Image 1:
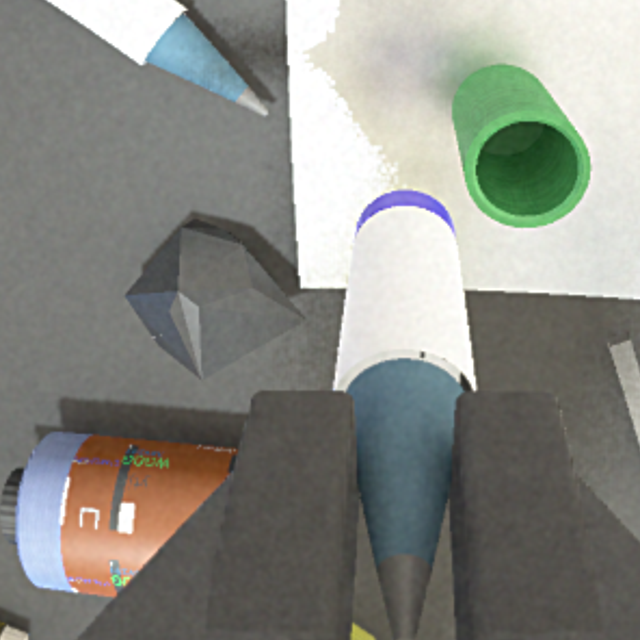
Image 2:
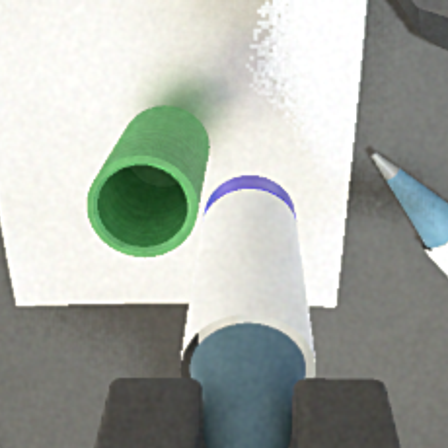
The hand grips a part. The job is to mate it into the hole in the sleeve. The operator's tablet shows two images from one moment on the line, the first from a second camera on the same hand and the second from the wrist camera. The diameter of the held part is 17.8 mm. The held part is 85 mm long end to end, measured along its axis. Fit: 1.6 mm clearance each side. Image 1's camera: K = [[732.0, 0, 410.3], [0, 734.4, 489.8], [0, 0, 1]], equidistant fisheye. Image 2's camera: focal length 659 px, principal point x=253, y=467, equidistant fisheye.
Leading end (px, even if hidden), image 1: x=405, y=233
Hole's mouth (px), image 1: x=528, y=171
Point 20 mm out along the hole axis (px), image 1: x=544, y=208
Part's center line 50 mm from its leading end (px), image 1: x=404, y=402
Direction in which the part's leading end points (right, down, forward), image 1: [-0.01, -0.70, 0.71]
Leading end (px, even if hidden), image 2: x=249, y=215
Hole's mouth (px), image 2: x=141, y=208
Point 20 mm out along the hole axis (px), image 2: x=127, y=246
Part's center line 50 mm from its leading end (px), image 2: x=248, y=364
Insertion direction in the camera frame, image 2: [0.00, -0.71, 0.70]
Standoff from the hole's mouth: 19 mm
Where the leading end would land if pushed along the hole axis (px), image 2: x=250, y=182
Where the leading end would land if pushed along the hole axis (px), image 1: x=405, y=195

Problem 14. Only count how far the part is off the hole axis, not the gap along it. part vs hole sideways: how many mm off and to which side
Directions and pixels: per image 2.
23 mm, right

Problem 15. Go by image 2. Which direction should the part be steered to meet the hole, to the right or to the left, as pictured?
It should be steered to the left.
